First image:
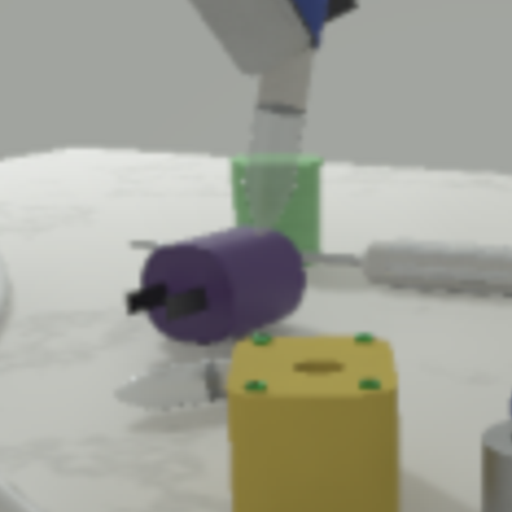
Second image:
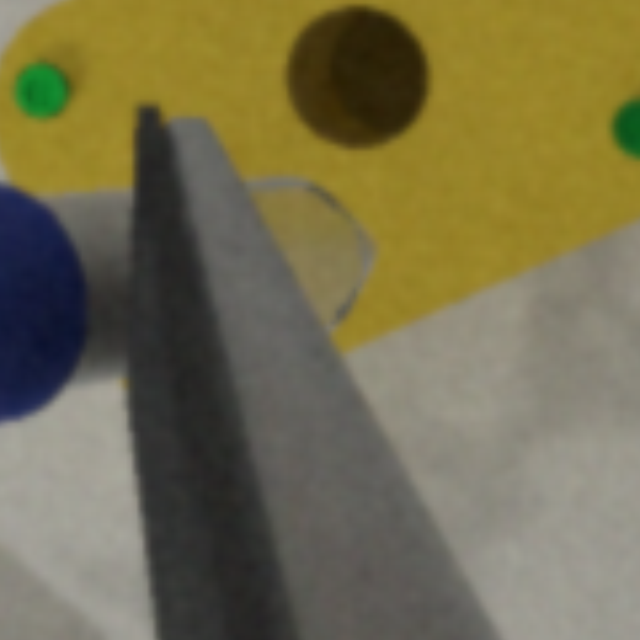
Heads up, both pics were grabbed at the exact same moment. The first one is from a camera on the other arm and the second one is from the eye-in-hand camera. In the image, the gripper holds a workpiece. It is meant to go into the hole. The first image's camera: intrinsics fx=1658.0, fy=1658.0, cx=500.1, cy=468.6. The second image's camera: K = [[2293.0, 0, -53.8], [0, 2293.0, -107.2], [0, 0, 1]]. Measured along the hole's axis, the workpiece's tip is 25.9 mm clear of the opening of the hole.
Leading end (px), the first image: x=261, y=233
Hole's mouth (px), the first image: x=319, y=367
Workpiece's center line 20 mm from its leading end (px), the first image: x=277, y=128
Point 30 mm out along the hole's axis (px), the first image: x=315, y=211
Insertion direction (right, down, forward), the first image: [-0.01, 0.95, 0.30]
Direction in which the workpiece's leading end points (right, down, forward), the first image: [-0.14, 0.99, -0.02]
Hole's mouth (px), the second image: x=356, y=77
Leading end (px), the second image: x=359, y=249
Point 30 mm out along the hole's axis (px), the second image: x=284, y=92
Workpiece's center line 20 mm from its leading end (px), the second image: x=178, y=274
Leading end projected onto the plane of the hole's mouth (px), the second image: x=411, y=212
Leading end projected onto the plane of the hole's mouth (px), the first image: x=266, y=366

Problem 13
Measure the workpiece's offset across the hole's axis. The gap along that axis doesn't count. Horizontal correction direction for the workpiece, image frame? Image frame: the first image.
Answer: right

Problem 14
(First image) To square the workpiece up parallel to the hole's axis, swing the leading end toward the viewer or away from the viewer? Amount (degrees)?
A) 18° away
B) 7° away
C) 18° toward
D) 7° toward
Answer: A

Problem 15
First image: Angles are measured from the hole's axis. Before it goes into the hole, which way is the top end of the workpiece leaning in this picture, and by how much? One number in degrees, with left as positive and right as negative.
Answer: -10°

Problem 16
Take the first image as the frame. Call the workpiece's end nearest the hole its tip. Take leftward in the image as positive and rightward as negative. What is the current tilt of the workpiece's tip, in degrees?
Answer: 10°

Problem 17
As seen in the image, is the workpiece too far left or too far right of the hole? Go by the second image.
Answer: Too far right

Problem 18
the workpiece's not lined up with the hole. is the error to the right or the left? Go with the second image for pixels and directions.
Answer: to the right

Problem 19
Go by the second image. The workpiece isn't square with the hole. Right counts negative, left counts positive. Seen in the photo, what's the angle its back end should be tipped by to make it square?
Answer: -20°

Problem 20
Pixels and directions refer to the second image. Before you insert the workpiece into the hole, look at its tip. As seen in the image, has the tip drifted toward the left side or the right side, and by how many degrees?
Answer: The right side, 20 degrees
